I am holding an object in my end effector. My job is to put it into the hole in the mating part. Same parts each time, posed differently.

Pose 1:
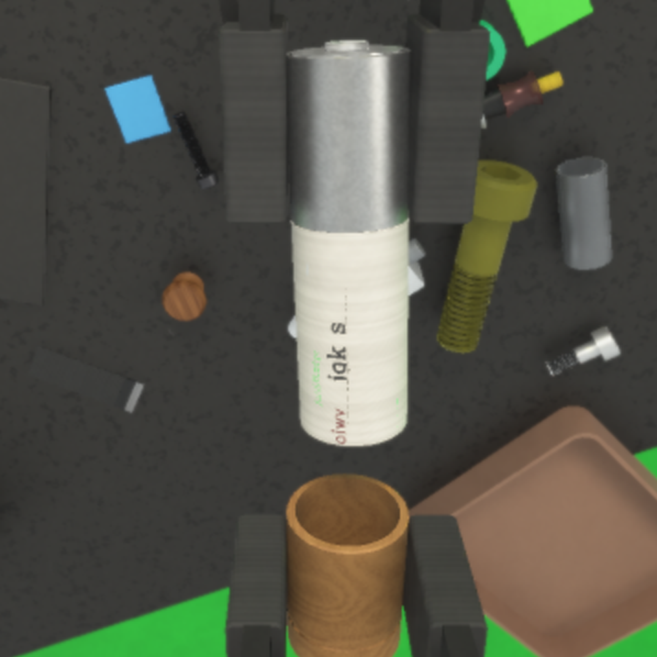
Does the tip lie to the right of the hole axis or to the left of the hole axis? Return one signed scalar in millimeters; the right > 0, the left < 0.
0.6
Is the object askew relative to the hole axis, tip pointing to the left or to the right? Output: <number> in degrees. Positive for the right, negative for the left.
3
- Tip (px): (353, 419)

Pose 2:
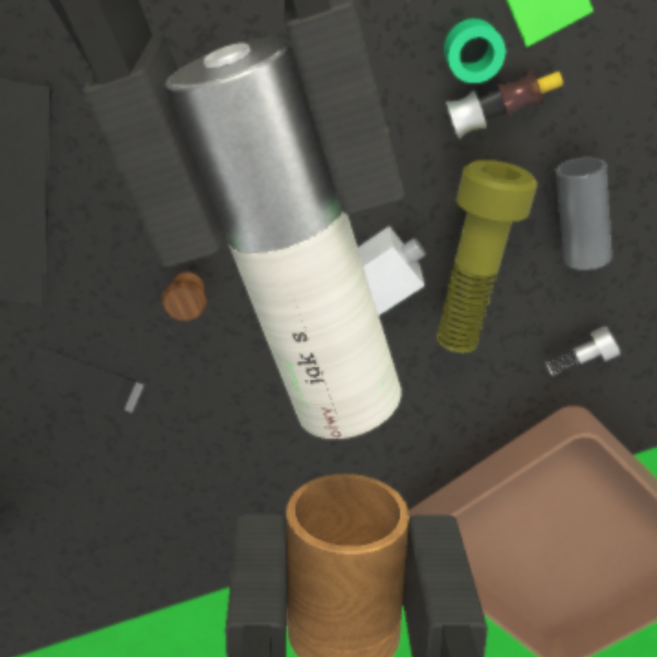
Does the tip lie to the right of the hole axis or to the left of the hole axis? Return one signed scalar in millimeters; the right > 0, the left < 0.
-0.3
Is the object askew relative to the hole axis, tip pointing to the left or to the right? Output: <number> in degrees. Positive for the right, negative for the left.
17
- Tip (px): (349, 403)

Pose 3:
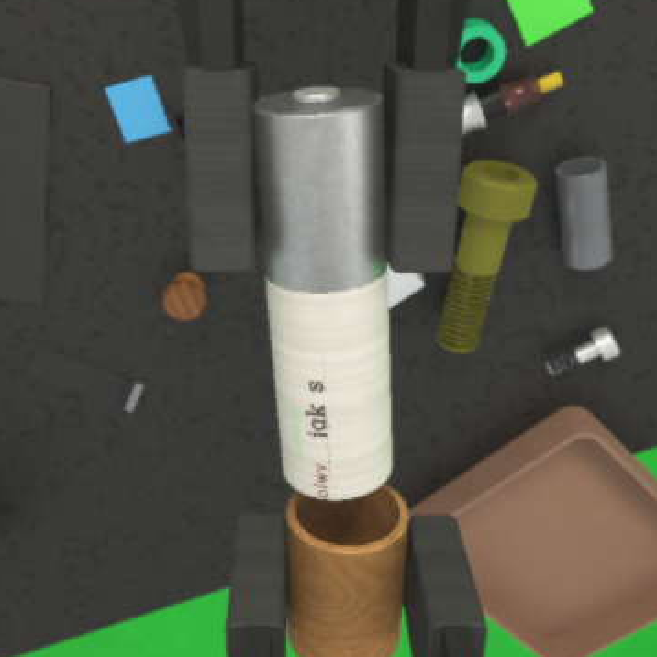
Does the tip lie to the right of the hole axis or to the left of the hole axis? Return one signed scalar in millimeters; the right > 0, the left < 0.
-2.2
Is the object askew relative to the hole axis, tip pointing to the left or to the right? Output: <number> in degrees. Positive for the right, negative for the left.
4
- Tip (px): (337, 466)
